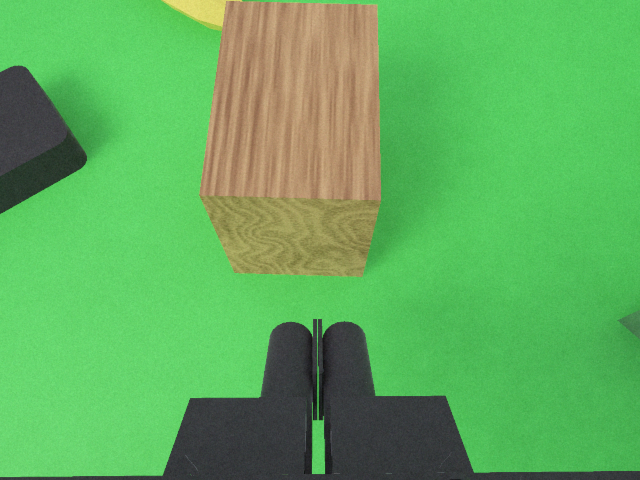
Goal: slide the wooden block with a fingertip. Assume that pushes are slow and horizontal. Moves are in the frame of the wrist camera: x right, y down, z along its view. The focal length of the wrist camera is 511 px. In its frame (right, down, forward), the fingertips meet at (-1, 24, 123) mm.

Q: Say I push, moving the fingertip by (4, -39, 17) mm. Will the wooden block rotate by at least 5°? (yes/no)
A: yes

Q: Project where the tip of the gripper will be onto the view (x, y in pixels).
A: (333, 184)

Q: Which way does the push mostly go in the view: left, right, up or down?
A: up

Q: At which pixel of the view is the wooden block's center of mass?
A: (299, 150)
